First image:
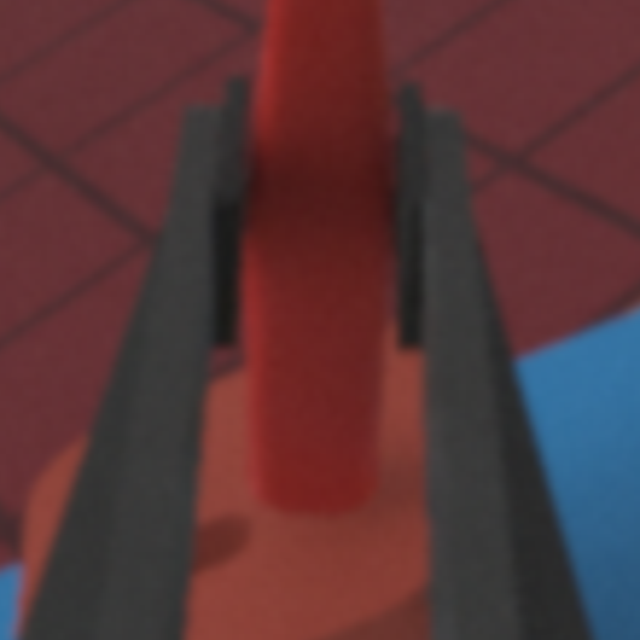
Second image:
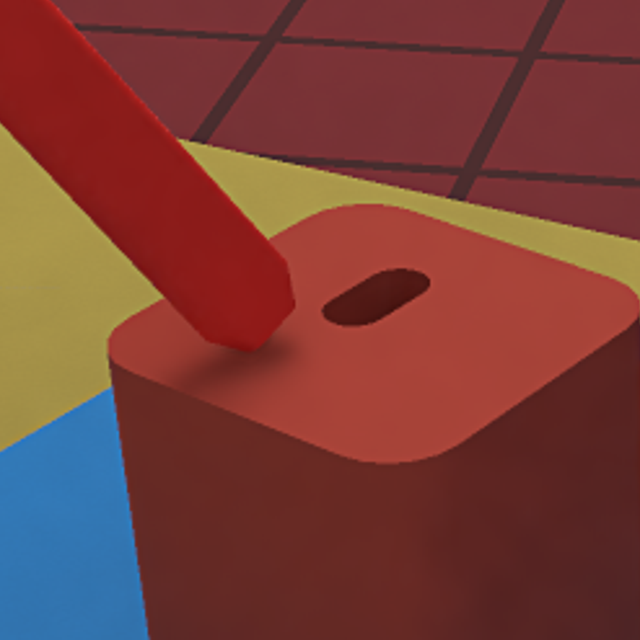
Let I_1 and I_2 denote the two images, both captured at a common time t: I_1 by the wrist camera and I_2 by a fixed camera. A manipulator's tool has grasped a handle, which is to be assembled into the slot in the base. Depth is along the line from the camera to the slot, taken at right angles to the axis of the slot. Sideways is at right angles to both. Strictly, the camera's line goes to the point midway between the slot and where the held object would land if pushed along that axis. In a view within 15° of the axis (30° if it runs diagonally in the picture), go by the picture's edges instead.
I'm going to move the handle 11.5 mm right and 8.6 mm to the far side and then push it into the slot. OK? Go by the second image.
No. Tilt the handle's top 35° right and 7° to the near side, pivoting on its leading end. Turn it 10° counterclockwise, as seen from its top. Then make that move, and guide it straight in.
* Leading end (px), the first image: x=312, y=499
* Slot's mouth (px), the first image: x=186, y=554
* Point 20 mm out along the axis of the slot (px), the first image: x=102, y=394
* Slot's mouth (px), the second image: x=376, y=297
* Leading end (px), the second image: x=271, y=327
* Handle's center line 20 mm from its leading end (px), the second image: x=143, y=189
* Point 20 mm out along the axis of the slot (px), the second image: x=363, y=130
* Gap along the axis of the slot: 2.0 mm
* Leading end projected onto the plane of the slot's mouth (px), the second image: x=273, y=344
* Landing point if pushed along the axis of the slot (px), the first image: x=320, y=515
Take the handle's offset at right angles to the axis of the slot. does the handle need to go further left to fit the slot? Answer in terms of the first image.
yes
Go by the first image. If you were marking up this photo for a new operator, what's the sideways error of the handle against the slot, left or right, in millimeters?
Right, 13.1 mm
